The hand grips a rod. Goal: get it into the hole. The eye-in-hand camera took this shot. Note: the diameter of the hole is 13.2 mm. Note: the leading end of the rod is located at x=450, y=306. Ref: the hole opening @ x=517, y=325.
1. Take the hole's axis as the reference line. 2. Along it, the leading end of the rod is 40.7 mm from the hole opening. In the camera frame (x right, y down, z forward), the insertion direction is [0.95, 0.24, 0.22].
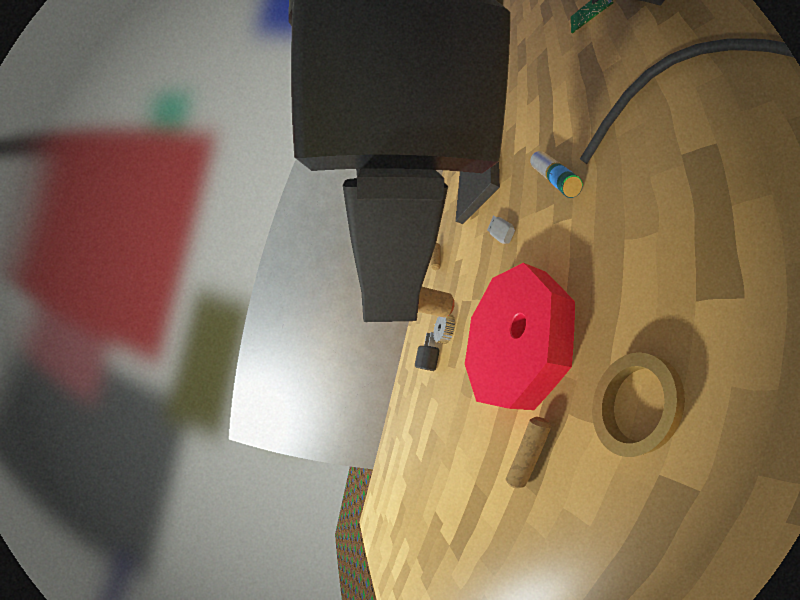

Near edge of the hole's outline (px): x=524, y=327
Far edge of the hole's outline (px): x=510, y=323
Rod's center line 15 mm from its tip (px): x=422, y=299
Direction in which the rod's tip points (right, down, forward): [0.95, 0.21, 0.24]
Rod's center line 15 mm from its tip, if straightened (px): x=422, y=298
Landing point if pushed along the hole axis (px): x=516, y=323

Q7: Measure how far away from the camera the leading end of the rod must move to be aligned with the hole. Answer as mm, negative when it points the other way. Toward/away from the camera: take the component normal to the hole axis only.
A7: -1

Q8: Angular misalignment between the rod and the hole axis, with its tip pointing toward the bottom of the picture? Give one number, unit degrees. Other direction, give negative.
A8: -1

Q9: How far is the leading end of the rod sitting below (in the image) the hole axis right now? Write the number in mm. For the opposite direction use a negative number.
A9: -1

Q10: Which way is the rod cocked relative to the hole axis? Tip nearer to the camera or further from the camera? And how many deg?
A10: Further, 1°
